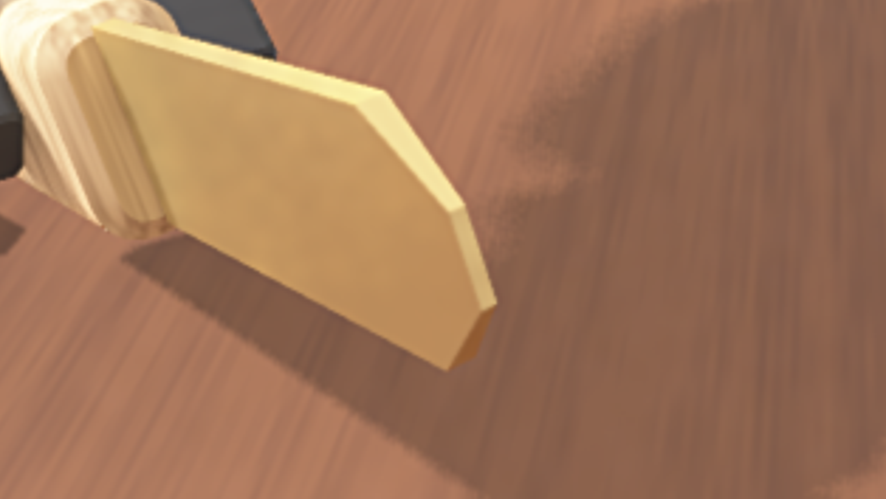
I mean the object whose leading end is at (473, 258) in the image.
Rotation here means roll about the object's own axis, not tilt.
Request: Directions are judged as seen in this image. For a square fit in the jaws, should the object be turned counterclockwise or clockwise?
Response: Clockwise

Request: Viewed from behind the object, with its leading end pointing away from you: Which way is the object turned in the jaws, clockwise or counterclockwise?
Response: Clockwise

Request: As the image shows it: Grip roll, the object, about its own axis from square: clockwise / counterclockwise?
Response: Counterclockwise

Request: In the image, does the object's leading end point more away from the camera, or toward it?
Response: Toward
